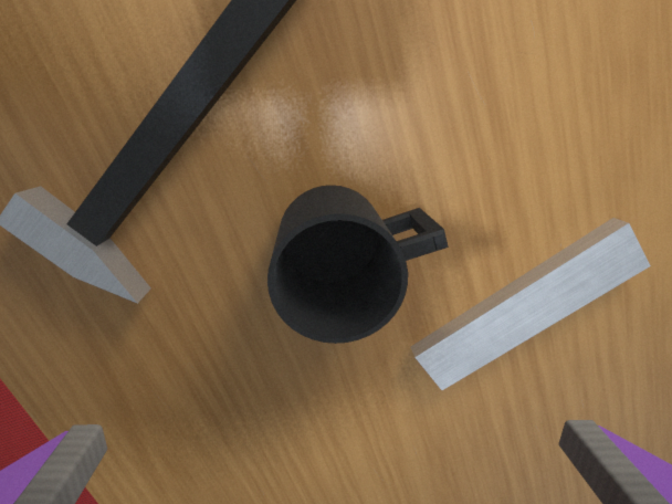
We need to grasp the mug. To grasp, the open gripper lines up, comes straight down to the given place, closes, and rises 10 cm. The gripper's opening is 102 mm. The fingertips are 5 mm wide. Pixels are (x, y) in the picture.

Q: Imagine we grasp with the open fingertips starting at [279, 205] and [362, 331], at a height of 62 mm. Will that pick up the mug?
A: Yes
